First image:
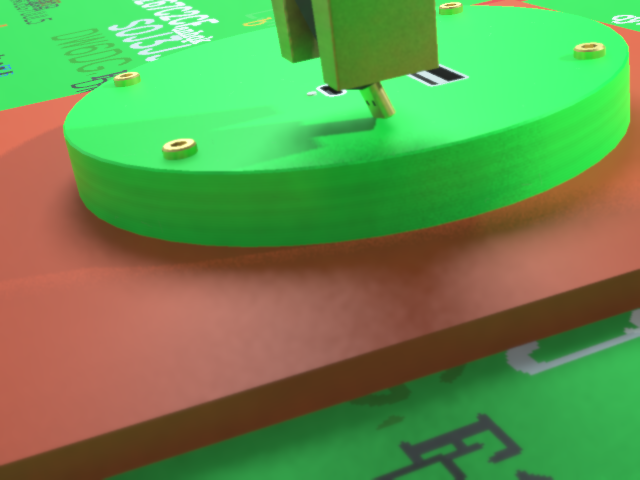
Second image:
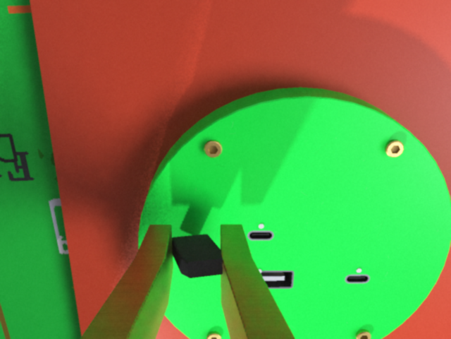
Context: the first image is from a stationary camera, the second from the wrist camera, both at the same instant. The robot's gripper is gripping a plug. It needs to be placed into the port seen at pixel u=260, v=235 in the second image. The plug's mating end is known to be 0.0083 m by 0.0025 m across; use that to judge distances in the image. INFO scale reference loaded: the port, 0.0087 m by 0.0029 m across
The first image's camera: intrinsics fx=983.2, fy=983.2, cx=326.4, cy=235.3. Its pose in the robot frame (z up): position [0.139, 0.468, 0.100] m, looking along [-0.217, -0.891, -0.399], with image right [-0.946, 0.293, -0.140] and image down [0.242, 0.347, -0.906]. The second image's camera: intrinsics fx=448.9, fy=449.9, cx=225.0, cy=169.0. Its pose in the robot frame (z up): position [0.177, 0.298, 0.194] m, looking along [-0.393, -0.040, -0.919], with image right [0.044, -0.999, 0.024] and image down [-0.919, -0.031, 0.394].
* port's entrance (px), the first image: [331, 90]
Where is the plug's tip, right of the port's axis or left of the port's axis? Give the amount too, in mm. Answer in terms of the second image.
left, 28 mm
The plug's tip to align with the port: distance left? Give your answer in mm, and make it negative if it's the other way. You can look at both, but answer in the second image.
-28
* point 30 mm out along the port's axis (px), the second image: [269, 284]
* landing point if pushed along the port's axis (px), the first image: [385, 121]
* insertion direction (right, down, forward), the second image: [-0.02, -0.39, 0.92]
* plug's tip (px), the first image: [385, 115]
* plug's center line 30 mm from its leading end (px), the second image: [202, 262]
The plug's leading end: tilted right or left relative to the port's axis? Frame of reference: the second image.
left
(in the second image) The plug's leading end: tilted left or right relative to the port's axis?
left
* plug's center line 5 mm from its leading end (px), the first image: [372, 91]
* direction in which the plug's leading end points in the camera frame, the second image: [-0.24, -0.10, 0.97]
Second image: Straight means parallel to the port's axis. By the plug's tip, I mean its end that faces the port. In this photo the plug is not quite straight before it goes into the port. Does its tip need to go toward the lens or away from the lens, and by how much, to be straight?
Toward the lens, 17°
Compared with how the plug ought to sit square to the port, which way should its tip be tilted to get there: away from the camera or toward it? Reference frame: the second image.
Toward it
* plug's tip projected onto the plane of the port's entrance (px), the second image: [187, 237]
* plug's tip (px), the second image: [186, 238]
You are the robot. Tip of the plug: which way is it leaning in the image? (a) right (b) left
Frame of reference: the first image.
a
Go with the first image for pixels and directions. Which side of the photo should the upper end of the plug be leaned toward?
The right.
